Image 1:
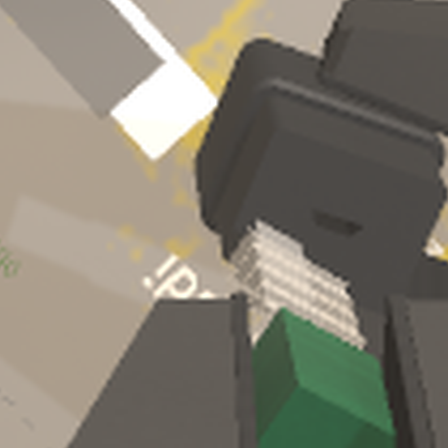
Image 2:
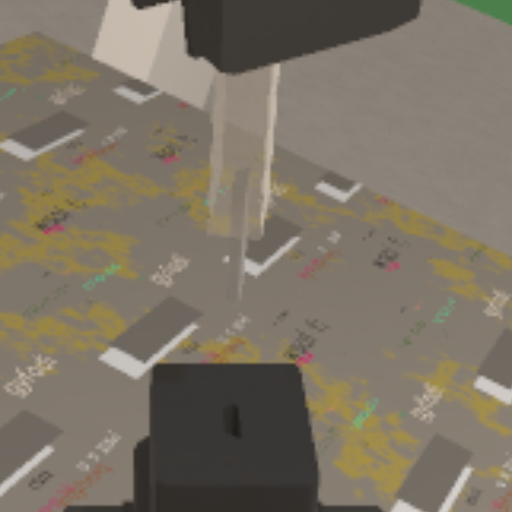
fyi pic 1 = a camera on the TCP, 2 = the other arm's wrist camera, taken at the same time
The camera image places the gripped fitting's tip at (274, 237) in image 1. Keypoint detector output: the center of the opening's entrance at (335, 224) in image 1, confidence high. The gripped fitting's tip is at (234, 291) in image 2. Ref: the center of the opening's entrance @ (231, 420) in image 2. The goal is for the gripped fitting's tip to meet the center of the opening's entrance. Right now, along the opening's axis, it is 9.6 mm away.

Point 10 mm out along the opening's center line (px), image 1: (348, 267)
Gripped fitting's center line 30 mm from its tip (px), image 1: (311, 394)
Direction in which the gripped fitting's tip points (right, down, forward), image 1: [-0.05, -0.37, 0.93]
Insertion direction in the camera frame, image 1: [-0.05, -0.37, 0.93]
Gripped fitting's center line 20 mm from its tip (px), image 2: (246, 93)
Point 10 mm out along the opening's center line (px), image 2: (236, 332)
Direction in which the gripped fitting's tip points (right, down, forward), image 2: [0.00, 0.81, 0.59]
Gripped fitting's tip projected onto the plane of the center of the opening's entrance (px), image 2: (229, 373)
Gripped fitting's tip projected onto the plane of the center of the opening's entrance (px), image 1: (265, 196)
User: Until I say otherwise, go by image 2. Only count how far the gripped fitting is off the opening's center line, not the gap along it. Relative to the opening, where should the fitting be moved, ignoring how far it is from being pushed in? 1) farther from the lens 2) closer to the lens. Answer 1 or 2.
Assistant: 2
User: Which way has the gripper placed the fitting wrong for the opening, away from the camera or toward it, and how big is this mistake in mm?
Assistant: Away from the camera, 7.3 mm.
